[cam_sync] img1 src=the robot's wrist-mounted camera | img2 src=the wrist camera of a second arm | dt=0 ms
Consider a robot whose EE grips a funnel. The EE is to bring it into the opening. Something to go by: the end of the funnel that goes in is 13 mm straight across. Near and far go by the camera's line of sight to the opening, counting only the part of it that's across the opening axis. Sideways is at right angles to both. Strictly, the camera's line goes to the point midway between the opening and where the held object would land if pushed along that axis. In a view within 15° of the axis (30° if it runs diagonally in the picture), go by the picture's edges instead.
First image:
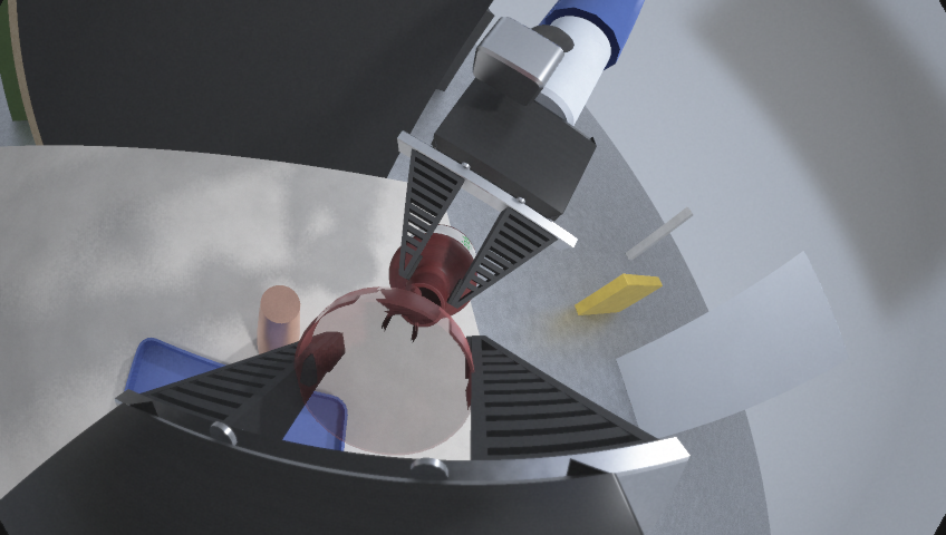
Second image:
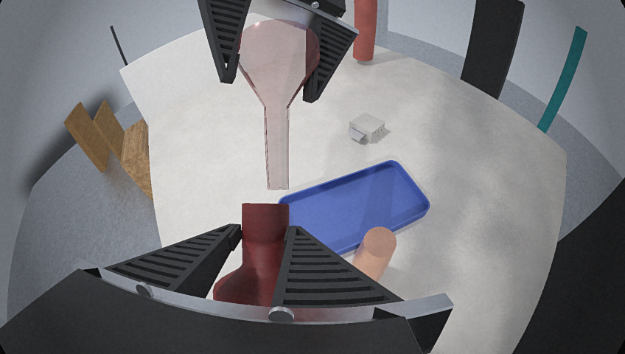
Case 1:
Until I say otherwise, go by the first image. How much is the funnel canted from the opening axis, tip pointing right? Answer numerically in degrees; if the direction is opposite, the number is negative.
-3
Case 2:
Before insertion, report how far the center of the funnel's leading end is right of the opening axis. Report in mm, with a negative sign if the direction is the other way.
-6.5
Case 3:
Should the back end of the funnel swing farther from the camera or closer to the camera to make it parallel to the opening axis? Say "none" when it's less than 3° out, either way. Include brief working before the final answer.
Tip at [410, 295]
50 mm back along its center line: [396, 339]
If it were straight, that would be at [384, 349]
The difference has a component of 12.9 px closer to the camera
At about 2.53 px/mm, that's 12.9 / 2.53 = 5.1 mm
Its back end leans asin(5.1 / 50) = 6° that way, so its tip points farther from the camera
=> farther
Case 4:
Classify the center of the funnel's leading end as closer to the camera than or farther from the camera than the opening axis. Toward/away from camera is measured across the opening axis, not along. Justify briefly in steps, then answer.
The first image: tip at [410, 295], opening at [421, 306]
The second image: tip at [278, 189], opening at [265, 203]
Let g be the gap along the axis, d the offset away from the first image's camera, and s the offset to the right in the first image
s ≈ -6.5 mm
In the first image it looks -2.7 mm out along the axis: 0.41 g + 0.91 d + 0.04 s = -2.7
In the second image it looks 6.9 mm out along the axis: 1.0 g - 0.02 d = 6.9
Solving: g = 6.8 mm, d = -5.7 mm
=> closer
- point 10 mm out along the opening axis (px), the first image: [417, 314]
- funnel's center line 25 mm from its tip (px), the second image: [276, 138]
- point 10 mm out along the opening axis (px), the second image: [266, 184]
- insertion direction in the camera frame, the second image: [0.00, 0.99, -0.16]
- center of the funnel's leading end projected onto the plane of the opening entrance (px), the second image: [278, 203]
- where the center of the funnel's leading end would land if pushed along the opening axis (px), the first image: [413, 290]
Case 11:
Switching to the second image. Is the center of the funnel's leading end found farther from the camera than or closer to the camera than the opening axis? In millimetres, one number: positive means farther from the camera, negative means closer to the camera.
-6.2
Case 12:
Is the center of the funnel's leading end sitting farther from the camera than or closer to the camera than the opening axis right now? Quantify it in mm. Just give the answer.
6.2 mm closer
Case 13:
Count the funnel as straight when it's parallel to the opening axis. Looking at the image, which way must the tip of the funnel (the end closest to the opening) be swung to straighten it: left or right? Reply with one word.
left
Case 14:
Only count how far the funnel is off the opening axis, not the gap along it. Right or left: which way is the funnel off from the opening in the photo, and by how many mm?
Right, 6.1 mm
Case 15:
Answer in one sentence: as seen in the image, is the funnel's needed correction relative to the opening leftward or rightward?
Its needed correction is leftward.
